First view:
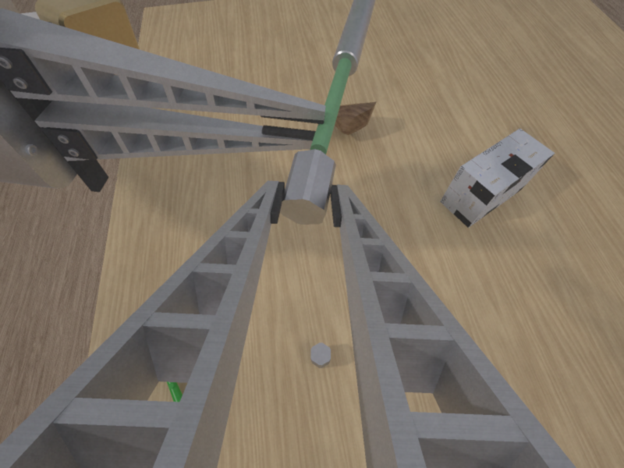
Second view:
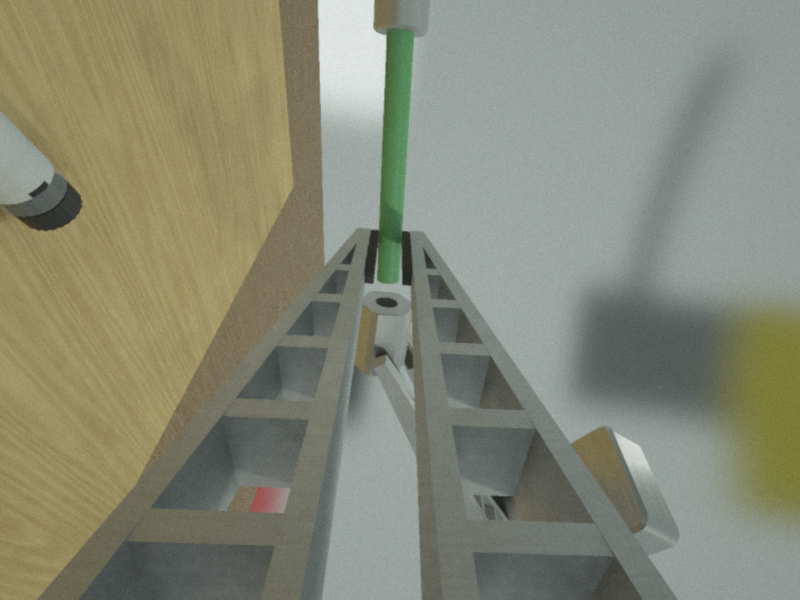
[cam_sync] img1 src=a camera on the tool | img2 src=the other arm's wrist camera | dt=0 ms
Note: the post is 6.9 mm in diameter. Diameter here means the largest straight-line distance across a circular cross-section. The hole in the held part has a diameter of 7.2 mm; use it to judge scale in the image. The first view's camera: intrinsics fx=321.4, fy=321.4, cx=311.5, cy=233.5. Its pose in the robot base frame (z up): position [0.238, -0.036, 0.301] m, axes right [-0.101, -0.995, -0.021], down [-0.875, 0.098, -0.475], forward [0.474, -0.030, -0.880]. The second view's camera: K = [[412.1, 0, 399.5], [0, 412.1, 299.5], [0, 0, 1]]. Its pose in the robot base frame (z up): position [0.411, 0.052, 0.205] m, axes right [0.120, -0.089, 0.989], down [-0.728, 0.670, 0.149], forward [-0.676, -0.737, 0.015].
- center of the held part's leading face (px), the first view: (314,164)
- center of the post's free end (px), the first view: (318,150)
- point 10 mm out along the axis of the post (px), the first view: (312,168)
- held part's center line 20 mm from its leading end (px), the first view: (303,206)
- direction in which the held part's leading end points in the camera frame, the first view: [0.19, -0.87, 0.46]
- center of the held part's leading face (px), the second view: (386,302)
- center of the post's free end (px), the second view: (388,279)
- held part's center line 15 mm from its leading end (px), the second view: (380,342)
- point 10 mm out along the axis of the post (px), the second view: (386,309)
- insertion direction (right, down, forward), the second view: [0.06, -0.91, -0.41]
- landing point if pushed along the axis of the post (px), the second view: (387,279)
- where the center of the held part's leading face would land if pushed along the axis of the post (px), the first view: (318,151)

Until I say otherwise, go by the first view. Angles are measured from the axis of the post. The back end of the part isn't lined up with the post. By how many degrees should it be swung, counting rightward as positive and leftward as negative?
-3°

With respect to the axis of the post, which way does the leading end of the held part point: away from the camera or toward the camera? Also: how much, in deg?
toward, 4 degrees

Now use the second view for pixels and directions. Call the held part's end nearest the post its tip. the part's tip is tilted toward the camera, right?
yes

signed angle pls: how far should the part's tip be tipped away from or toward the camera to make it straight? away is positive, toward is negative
+2°
